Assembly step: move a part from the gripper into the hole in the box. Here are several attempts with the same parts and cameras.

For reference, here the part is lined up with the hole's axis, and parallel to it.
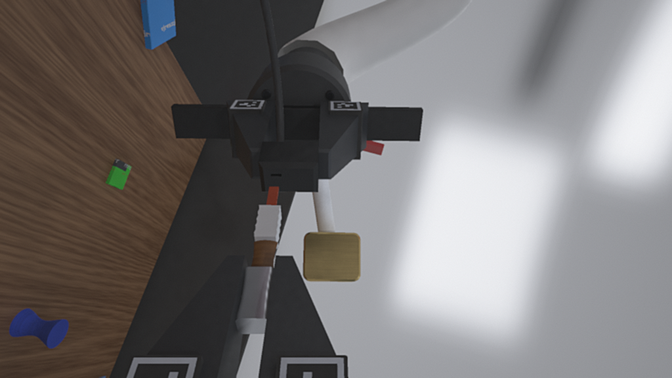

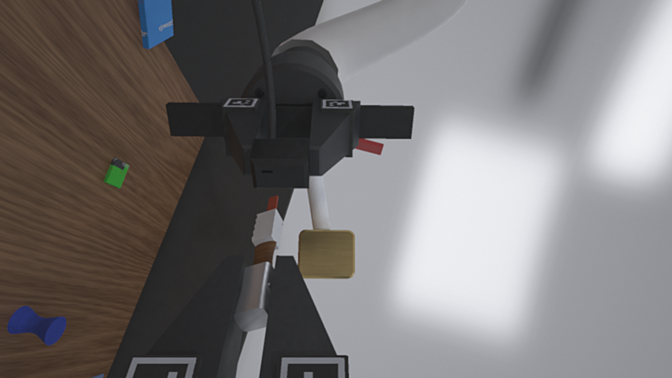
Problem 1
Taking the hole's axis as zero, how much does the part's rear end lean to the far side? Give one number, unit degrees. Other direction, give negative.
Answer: -7
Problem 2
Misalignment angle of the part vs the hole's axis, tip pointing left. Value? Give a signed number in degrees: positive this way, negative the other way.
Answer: -1
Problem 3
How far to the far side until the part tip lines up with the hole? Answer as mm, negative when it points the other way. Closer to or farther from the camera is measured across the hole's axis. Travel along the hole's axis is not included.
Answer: -3.2
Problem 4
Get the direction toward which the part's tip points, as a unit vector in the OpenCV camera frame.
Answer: [-0.02, -0.56, 0.83]

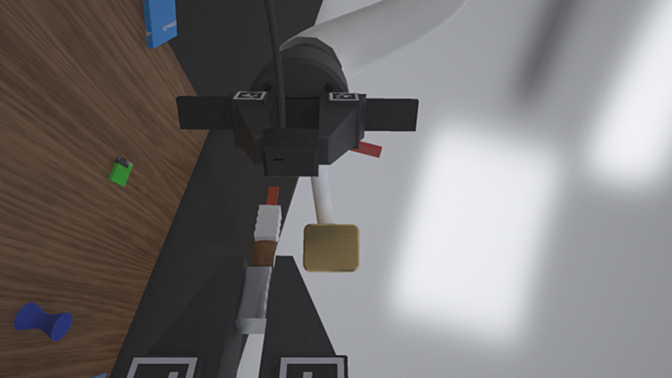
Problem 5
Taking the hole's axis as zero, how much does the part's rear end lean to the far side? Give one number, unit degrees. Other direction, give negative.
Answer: +1
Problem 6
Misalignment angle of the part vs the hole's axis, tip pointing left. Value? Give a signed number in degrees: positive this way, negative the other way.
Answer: 0
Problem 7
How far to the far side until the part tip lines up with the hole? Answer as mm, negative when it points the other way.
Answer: +0.1
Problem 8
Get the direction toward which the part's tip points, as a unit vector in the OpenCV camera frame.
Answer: [-0.01, -0.66, 0.75]

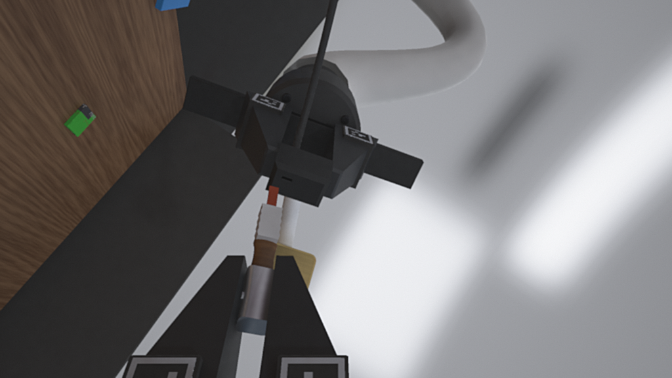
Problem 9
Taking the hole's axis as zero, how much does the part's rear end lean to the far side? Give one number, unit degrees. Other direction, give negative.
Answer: +2
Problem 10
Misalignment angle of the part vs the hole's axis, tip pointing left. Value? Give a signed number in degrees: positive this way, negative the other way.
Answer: +6
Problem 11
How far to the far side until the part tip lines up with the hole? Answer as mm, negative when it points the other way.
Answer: +0.1
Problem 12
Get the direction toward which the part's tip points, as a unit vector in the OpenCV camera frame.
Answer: [-0.01, -0.66, 0.75]

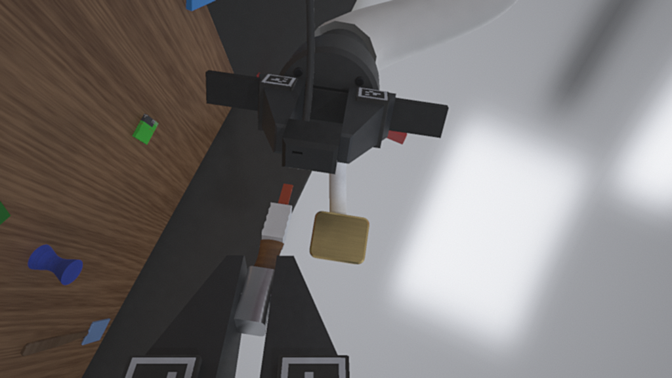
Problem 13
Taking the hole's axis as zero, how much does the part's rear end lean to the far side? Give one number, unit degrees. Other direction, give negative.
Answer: 0
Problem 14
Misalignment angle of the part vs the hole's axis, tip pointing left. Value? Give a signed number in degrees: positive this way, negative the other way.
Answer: 0
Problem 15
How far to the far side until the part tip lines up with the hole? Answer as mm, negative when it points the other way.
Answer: -0.2
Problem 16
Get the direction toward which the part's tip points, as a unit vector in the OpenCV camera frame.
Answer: [0.11, -0.68, 0.72]
